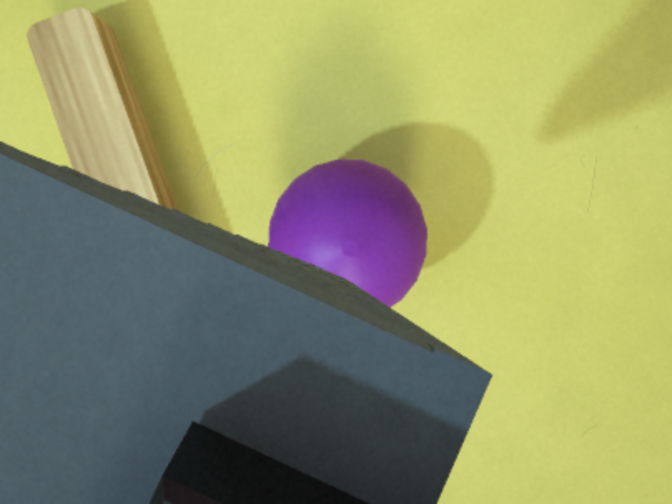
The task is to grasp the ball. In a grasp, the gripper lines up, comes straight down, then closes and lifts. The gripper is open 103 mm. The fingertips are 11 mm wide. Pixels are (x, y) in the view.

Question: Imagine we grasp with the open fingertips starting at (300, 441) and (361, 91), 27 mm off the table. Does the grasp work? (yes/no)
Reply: yes
